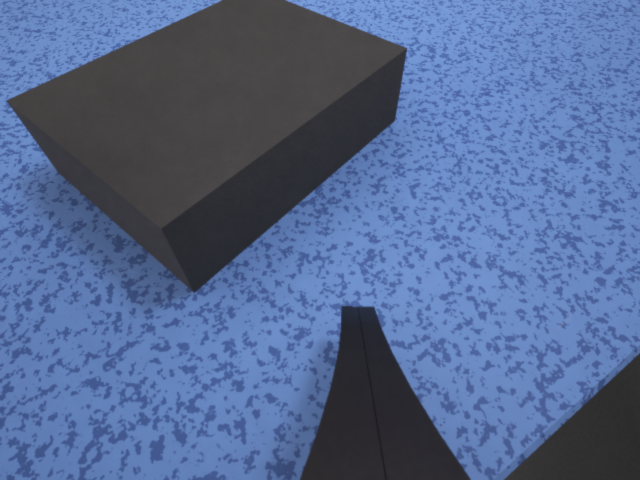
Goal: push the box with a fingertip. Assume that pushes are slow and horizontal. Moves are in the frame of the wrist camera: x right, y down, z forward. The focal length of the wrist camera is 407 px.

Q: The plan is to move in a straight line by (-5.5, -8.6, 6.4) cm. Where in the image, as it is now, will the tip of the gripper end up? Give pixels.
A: (232, 117)

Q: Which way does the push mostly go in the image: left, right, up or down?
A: up

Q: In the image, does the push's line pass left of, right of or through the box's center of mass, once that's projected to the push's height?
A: Through it

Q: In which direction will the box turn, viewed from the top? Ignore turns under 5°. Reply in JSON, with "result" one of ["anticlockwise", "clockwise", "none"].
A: {"result": "none"}

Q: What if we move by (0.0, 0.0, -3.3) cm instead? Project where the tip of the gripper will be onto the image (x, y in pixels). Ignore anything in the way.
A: (369, 343)

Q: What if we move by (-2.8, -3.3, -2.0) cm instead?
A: (264, 216)

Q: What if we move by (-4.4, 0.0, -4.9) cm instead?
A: (168, 361)

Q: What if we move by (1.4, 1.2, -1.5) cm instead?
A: (407, 368)
